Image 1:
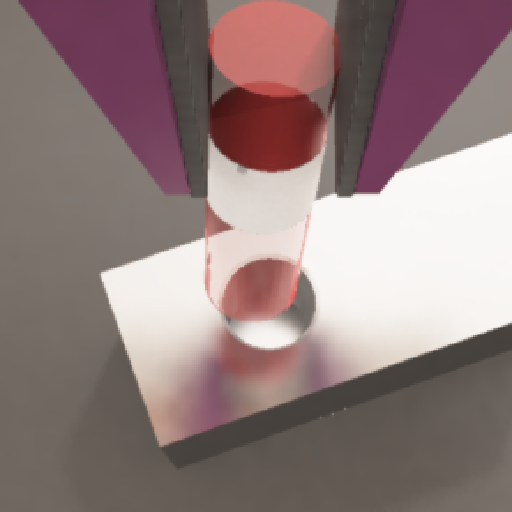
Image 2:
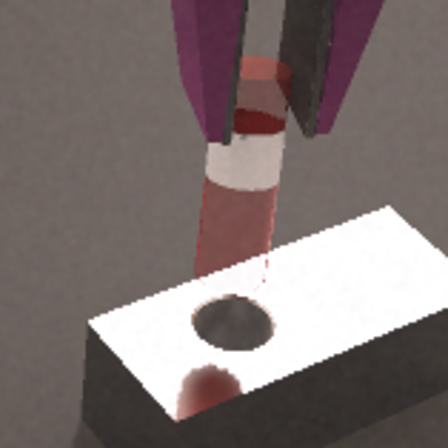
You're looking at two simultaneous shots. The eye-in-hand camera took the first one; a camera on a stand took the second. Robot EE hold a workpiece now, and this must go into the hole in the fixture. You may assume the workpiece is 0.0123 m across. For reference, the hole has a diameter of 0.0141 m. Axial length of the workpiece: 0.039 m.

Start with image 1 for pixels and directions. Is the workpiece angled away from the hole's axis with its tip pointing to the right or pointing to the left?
left
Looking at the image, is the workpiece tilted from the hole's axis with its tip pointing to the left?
yes
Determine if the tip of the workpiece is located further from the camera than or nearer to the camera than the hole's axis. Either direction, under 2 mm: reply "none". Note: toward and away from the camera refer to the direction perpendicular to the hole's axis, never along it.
nearer
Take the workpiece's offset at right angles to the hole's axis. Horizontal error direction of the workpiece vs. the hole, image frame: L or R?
L
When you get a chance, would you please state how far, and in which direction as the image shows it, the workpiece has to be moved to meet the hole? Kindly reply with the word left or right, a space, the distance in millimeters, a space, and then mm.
right 3 mm
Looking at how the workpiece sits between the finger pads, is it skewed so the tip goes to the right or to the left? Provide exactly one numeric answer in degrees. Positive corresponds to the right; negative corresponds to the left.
-4.5
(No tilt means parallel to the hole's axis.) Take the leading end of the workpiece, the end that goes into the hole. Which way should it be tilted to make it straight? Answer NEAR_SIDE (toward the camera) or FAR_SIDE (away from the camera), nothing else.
FAR_SIDE
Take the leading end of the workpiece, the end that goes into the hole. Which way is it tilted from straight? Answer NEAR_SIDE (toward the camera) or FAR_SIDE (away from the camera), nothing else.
NEAR_SIDE
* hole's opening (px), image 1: (269, 301)
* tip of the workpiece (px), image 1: (250, 287)
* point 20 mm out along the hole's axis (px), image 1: (270, 247)
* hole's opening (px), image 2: (233, 322)
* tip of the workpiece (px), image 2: (229, 279)
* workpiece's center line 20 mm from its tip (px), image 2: (242, 171)
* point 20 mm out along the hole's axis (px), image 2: (245, 234)
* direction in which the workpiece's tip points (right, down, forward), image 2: [-0.11, 0.93, 0.35]
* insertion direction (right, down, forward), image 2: [-0.11, 0.81, 0.57]
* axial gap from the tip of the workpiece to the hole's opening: 13 mm
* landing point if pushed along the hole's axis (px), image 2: (222, 333)
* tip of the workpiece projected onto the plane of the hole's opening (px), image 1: (251, 317)
